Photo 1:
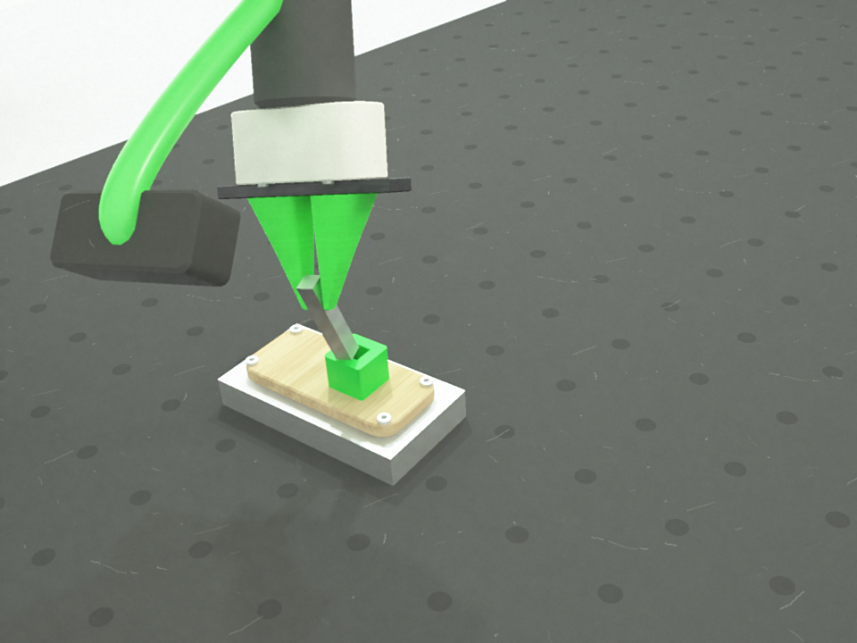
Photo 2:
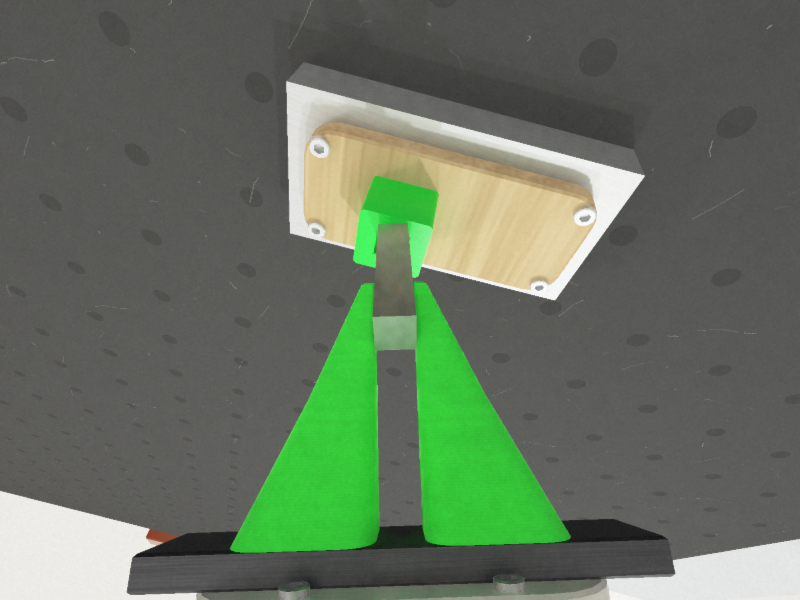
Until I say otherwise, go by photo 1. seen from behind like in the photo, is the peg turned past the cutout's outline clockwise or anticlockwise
anticlockwise
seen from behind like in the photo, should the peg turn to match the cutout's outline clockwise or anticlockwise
clockwise
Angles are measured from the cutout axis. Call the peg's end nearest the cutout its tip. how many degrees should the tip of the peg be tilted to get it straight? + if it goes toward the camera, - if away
+6°
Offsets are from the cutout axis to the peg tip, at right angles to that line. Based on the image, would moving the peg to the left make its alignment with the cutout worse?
Yes
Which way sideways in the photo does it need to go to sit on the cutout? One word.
right
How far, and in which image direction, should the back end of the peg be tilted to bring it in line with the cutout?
17° to the right
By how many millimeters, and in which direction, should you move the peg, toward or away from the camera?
4 mm away from the camera
